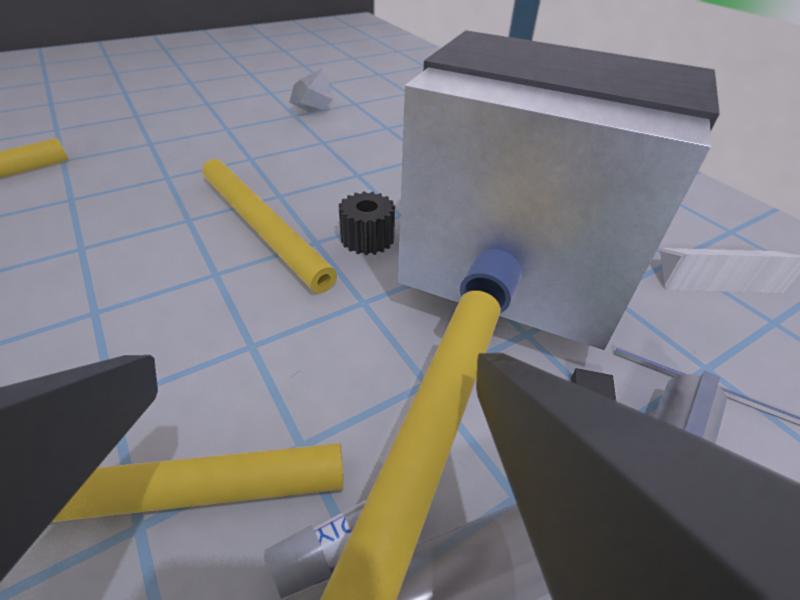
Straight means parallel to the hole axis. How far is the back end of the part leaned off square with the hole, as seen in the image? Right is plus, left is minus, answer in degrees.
2°
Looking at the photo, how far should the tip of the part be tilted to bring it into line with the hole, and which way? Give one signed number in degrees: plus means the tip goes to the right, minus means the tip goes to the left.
2°
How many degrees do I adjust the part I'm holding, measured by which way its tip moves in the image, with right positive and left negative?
2°
